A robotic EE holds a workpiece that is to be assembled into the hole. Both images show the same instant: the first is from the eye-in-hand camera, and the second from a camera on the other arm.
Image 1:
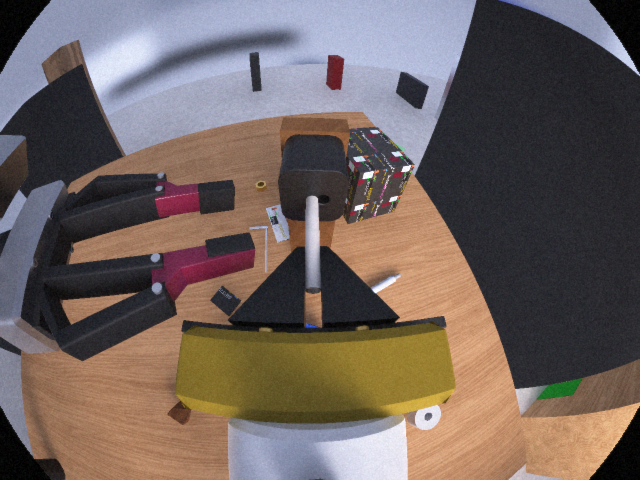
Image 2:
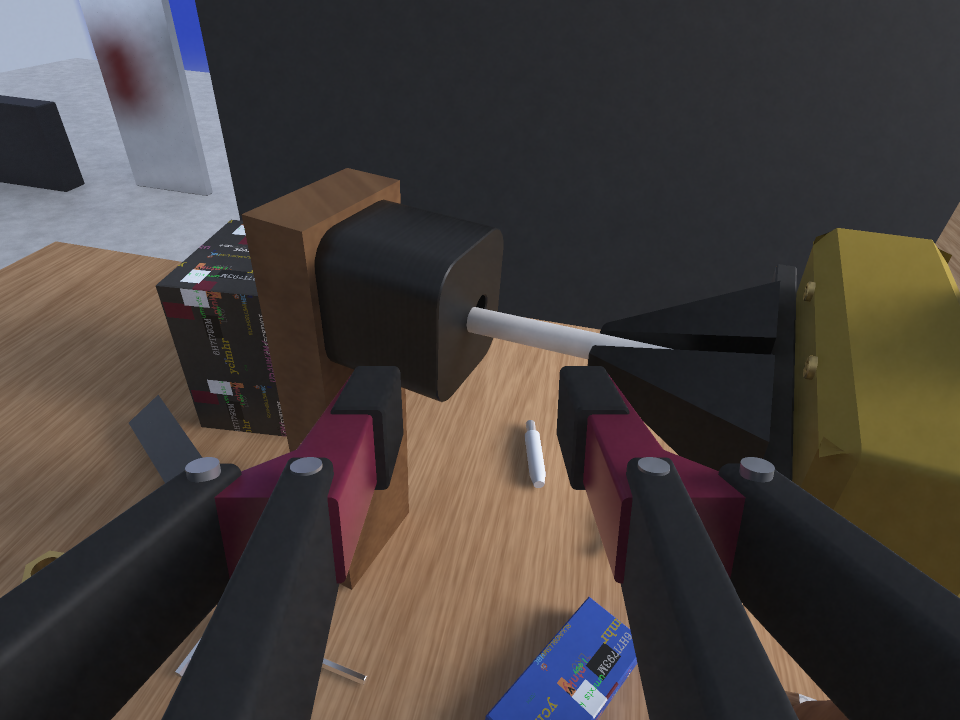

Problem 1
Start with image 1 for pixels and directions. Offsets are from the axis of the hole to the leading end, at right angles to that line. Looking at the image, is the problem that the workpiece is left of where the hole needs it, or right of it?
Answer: It's left of it.
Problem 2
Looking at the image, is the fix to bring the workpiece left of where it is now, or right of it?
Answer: The fix is to bring it right.
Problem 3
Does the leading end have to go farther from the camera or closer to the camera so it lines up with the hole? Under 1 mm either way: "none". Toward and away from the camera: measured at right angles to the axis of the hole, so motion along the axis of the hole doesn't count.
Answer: none
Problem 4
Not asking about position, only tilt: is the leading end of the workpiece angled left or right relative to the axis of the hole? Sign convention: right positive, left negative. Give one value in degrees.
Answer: -1
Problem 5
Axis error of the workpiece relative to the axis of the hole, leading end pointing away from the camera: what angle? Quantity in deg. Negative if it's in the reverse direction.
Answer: 5
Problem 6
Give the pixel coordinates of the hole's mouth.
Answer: (323, 200)
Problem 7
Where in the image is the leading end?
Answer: (312, 200)
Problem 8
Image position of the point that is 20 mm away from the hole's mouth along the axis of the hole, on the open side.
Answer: (323, 225)
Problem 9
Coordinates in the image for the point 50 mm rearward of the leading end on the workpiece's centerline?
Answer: (312, 269)
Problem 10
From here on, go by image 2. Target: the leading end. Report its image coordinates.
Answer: (472, 319)
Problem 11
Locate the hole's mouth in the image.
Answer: (481, 308)
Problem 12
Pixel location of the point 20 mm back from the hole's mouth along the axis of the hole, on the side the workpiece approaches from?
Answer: (541, 326)
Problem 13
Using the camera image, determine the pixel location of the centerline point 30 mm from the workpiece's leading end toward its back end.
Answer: (568, 340)
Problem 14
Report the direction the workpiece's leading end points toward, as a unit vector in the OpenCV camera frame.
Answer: [-0.91, -0.23, 0.35]
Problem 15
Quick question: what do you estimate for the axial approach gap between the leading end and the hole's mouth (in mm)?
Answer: 0.5 mm
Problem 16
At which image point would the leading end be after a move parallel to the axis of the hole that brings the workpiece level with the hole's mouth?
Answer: (470, 319)
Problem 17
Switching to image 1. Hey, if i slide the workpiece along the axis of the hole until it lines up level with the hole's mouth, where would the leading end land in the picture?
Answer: (312, 199)
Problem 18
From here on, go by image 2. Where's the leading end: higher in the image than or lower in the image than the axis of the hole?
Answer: Lower
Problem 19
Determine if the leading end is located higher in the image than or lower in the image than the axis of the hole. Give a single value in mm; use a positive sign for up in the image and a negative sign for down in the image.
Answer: -4.0
